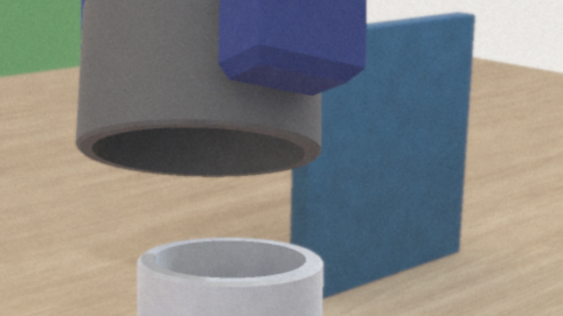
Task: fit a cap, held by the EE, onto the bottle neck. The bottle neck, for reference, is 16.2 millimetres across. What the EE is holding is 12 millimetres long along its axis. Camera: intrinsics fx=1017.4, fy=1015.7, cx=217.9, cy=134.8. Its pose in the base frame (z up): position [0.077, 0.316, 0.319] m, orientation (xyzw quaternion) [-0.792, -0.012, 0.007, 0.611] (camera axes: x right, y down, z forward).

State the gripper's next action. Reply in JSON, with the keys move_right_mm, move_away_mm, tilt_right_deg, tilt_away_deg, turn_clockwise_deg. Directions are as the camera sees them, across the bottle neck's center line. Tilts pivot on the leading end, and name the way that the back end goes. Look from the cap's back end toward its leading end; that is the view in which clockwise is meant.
{"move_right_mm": 2.7, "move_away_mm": 1.9, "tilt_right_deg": -1, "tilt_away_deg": -21, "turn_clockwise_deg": 0}
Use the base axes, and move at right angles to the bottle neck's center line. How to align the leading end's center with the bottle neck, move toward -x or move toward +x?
+x
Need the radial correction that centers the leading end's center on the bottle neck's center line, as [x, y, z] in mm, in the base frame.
[2.7, 2.0, -0.2]
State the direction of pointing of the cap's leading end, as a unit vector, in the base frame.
[-0.01, -0.48, -0.88]
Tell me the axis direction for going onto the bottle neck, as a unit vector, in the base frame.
[0.00, -0.13, -0.99]
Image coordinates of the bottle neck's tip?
(230, 257)
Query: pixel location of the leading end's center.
(198, 153)
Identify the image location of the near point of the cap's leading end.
(197, 123)
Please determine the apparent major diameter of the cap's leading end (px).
246
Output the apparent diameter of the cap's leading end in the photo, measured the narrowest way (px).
54
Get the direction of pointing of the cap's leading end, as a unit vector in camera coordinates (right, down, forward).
[-0.02, 0.97, -0.24]
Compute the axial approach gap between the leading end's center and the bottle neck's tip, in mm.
9.5
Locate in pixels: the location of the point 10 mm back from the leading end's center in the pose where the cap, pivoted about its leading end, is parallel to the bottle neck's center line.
(198, 34)
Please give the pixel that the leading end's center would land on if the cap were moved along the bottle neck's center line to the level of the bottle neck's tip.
(198, 263)
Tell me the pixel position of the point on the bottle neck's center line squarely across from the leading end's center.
(230, 150)
